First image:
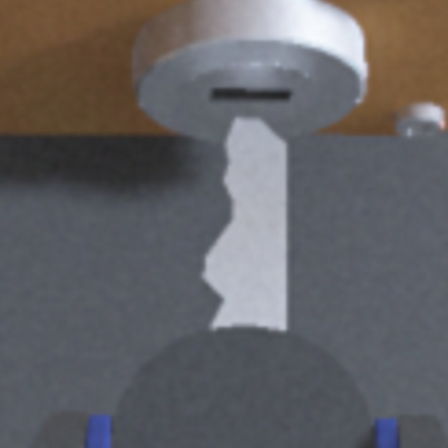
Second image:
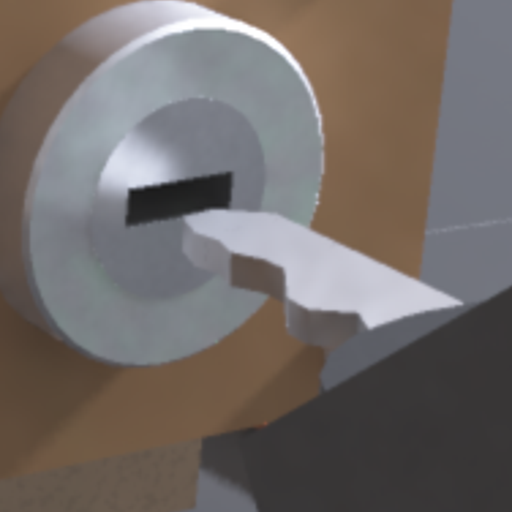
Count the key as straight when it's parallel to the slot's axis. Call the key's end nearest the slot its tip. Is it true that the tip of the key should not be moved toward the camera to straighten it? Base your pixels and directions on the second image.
No

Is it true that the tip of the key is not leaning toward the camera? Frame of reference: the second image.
Yes

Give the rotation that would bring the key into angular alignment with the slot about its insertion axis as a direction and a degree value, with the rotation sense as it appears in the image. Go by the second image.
clockwise 4 deg

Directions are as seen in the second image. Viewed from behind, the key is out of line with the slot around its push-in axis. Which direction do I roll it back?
Clockwise

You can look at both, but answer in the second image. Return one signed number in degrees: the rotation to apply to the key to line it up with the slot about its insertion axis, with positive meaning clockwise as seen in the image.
4

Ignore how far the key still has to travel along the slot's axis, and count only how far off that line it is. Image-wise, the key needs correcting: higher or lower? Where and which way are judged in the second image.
Higher

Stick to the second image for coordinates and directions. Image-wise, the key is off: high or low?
Low

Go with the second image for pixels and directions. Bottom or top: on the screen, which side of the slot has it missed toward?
bottom
